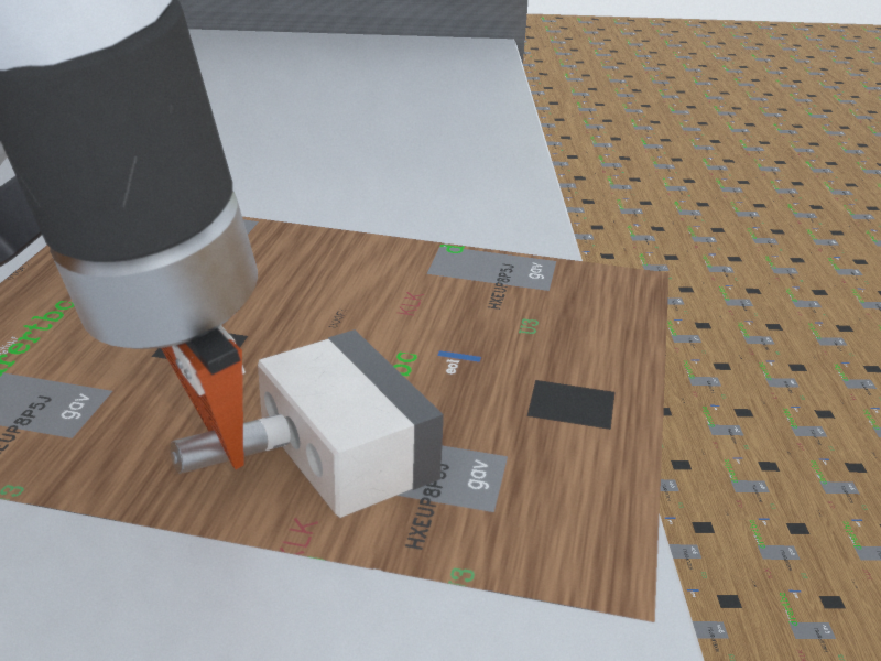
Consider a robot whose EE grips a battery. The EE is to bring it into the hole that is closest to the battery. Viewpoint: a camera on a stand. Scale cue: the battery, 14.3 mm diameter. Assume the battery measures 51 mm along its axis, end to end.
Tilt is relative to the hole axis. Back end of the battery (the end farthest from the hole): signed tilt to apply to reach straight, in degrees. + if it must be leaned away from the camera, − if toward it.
5°
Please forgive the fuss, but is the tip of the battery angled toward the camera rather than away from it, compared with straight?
No
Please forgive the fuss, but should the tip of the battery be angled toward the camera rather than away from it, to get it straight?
Yes
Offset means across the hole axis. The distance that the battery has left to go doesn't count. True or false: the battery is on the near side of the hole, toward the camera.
False
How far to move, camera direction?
6 mm toward the camera.
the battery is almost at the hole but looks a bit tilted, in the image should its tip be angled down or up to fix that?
its tip should be angled up.
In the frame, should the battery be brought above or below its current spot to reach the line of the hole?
Below
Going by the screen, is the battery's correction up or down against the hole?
The correction is down on the screen.
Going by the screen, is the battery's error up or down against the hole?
The error is up on the screen.
